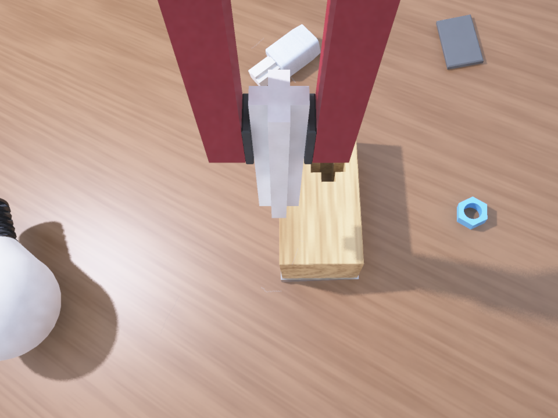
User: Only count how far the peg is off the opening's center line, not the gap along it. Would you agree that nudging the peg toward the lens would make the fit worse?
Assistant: Yes

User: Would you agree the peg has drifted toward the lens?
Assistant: Yes

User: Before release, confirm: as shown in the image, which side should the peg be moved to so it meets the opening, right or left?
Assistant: Right

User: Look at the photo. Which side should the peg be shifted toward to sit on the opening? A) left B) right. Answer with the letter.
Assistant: B

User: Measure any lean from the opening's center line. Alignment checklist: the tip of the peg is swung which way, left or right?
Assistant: left

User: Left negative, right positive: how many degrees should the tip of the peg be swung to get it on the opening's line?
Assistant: 3°

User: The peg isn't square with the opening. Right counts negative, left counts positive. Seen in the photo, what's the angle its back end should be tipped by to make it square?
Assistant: 3°
